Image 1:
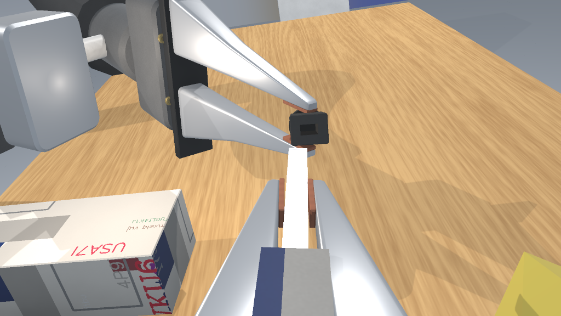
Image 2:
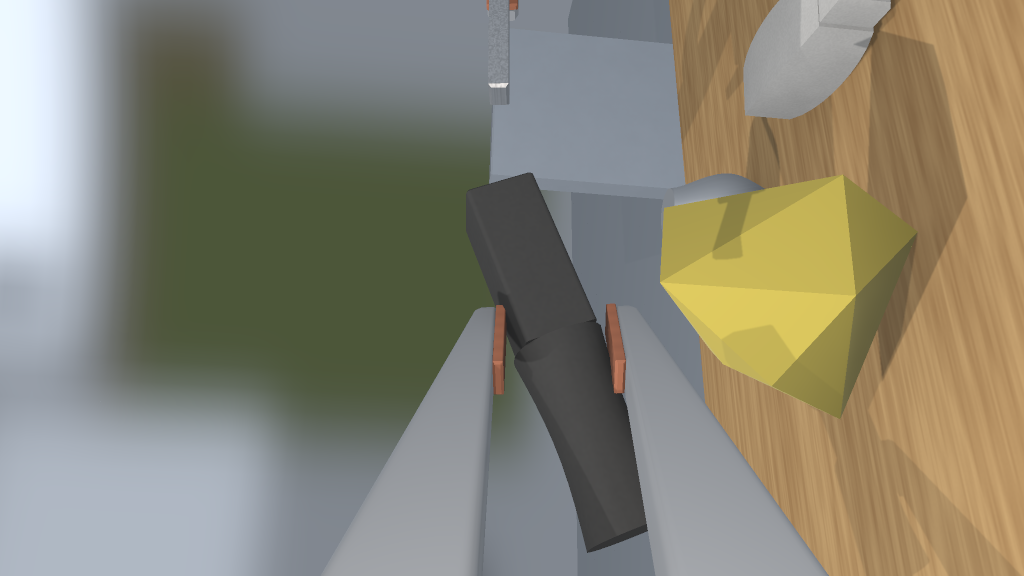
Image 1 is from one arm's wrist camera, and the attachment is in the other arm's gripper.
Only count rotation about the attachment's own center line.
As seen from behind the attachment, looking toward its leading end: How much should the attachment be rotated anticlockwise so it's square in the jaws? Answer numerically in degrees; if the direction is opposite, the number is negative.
5

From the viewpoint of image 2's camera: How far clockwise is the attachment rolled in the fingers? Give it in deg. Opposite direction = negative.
5

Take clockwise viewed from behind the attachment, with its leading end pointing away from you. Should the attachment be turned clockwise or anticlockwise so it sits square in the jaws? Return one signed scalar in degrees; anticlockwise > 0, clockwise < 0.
5

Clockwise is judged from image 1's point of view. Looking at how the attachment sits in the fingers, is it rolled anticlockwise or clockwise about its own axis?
anticlockwise
